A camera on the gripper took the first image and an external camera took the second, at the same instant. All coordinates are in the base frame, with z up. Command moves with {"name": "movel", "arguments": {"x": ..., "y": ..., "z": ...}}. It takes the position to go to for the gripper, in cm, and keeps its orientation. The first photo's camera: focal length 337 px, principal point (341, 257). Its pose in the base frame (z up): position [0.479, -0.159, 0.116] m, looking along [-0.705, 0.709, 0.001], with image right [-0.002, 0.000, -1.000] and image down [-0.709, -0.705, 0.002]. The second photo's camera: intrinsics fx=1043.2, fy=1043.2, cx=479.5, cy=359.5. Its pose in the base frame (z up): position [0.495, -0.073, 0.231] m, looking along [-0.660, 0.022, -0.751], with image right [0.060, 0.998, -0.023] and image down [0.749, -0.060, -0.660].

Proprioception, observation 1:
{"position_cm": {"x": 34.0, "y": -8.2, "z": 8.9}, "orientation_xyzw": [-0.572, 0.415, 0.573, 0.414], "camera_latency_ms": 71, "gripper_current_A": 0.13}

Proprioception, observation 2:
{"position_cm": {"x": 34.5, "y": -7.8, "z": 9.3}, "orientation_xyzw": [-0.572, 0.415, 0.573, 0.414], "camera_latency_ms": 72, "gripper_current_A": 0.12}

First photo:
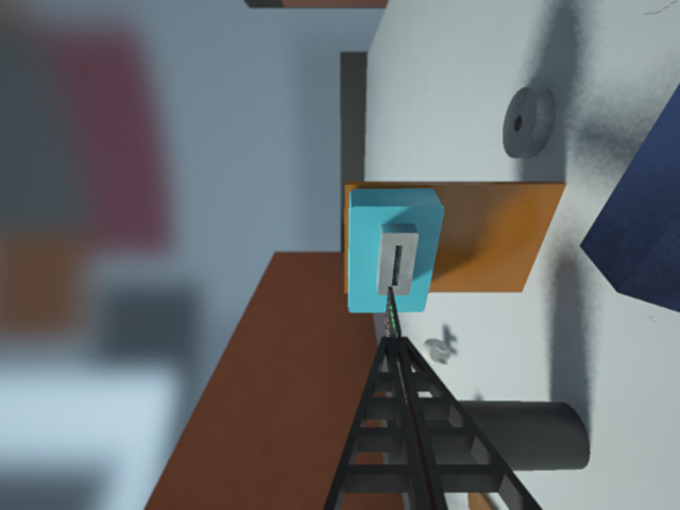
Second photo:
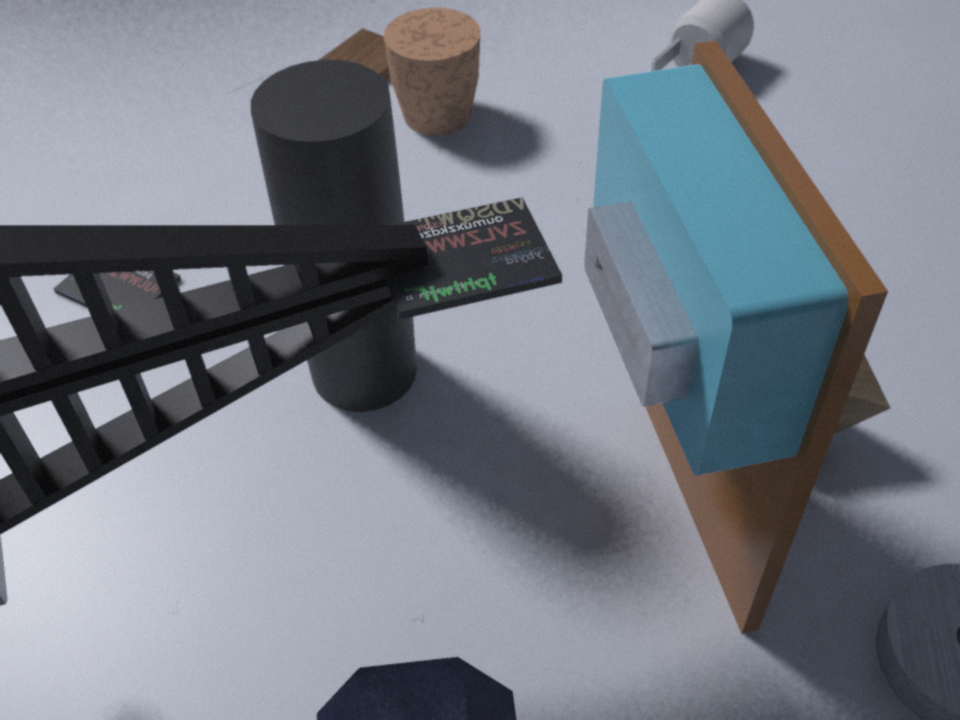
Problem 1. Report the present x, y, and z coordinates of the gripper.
{"x": 34.5, "y": -7.8, "z": 9.3}

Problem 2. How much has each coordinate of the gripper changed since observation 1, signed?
{"x": 0.5, "y": 0.4, "z": 0.4}

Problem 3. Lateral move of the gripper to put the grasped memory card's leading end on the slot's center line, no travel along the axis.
{"name": "movel", "arguments": {"x": 36.2, "y": -7.5, "z": 8.9}}
